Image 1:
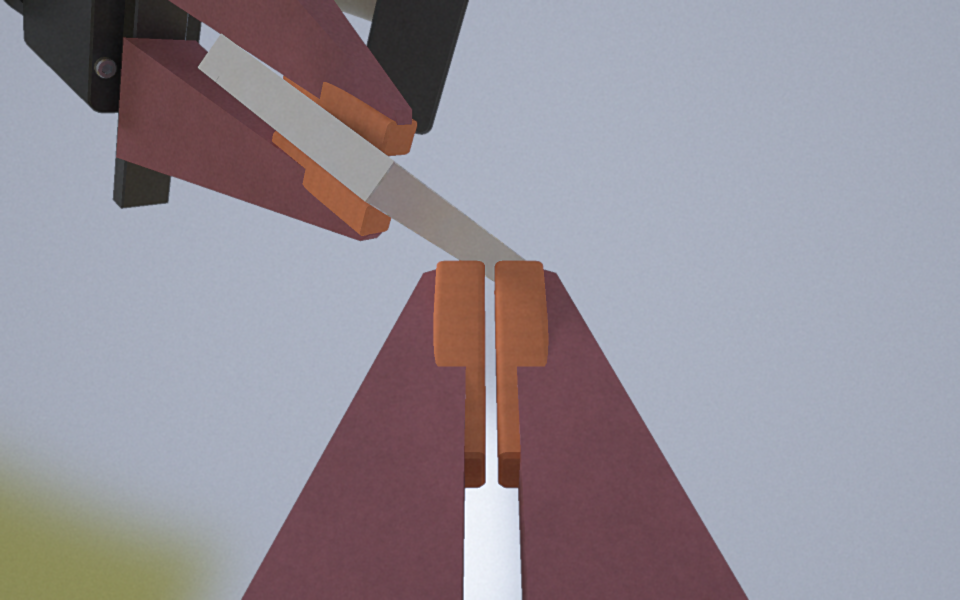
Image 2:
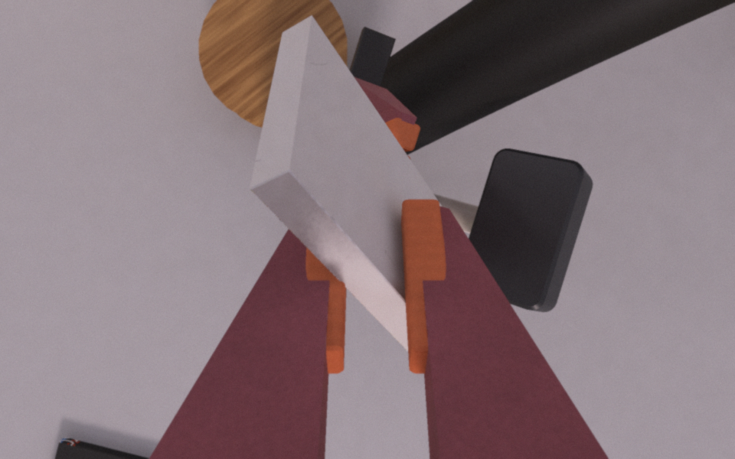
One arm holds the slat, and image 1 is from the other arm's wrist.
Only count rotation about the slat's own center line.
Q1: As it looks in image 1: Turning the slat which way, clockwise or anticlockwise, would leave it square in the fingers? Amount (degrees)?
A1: Anticlockwise, 30.4°
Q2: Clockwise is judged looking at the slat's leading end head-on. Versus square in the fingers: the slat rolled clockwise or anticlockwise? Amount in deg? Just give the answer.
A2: Clockwise, 30.4°
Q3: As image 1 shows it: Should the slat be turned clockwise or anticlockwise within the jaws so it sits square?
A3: Anticlockwise
